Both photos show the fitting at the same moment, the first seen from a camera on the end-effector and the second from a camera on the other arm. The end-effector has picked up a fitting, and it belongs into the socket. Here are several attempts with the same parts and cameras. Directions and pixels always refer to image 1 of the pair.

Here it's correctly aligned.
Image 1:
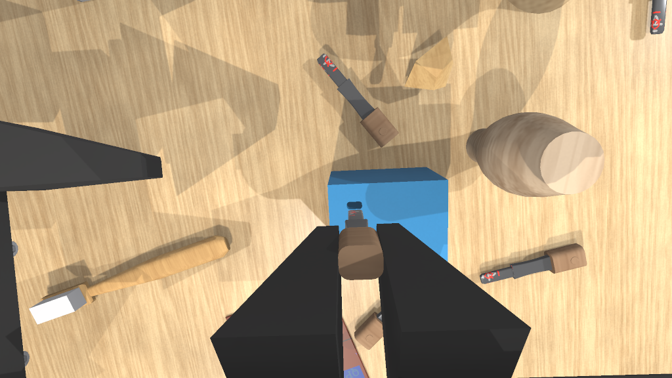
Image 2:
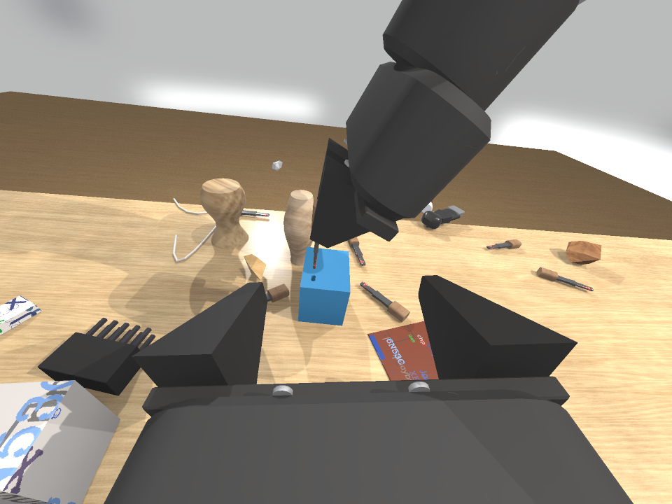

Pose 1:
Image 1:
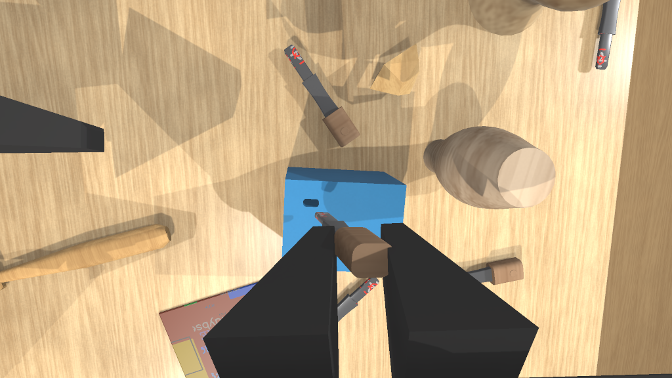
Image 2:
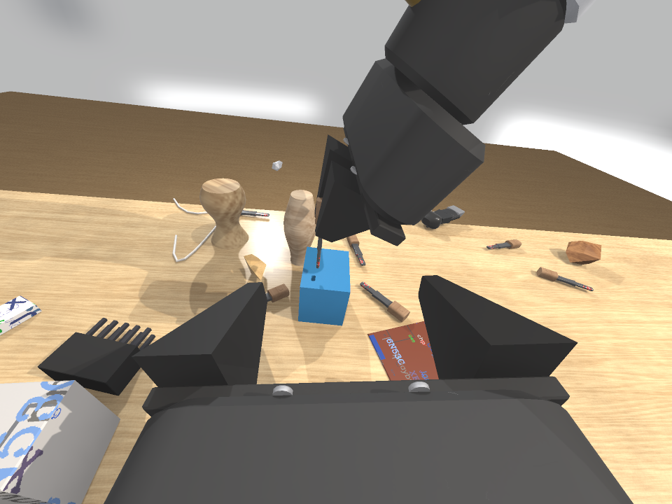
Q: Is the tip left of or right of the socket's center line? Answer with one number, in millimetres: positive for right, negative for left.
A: 3

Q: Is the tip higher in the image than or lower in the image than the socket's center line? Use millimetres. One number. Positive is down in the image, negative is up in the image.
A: 3

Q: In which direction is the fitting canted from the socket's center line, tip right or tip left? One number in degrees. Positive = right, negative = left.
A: -11

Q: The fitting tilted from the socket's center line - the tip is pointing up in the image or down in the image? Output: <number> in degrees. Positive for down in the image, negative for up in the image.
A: 0
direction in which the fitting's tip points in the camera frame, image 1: [-0.29, -0.16, 0.94]
